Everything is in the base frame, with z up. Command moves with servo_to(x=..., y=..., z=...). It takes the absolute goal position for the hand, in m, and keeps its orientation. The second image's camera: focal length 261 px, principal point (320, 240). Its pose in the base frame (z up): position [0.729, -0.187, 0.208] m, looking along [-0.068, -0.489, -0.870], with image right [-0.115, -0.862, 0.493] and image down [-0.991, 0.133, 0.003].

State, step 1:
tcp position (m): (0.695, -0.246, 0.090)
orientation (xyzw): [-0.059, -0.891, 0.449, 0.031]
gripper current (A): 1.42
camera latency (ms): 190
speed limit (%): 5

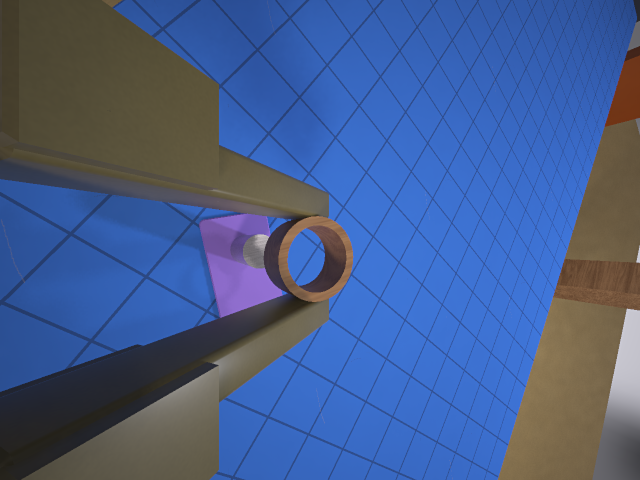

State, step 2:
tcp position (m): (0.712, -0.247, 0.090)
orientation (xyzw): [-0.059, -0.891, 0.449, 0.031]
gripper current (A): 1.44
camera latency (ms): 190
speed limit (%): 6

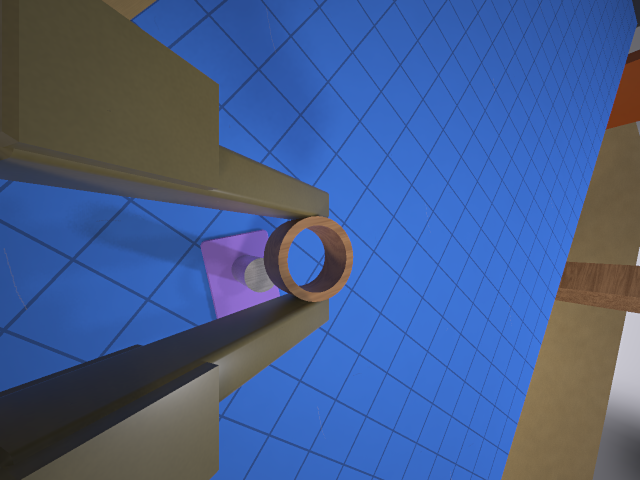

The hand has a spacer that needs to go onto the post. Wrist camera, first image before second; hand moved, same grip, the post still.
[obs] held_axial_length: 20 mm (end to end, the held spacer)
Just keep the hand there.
servo_to(x=0.712, y=-0.247, z=0.090)
